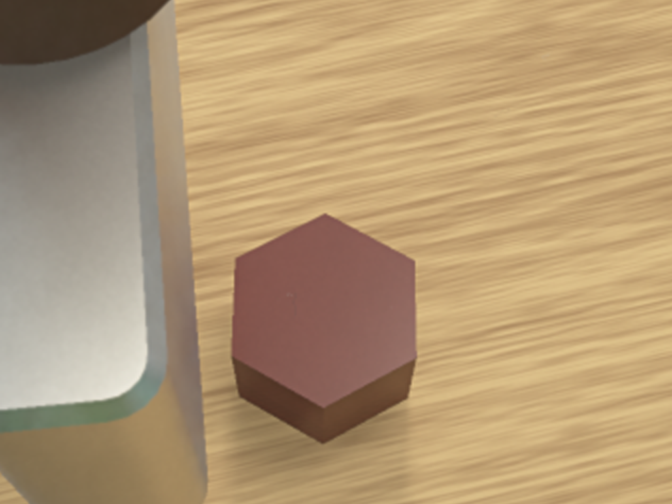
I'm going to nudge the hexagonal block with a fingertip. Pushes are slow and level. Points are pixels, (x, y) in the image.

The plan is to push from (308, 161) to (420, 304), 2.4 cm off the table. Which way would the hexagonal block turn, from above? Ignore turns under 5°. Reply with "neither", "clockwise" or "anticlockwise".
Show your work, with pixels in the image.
In the image, it goes mostly down.
The center of mass is at (324, 330). Projected to the push's height, it's at (324, 315).
The push's line passes right of the center of mass.
Pushing down, right of the center of mass, turns it clockwise.
Answer: clockwise
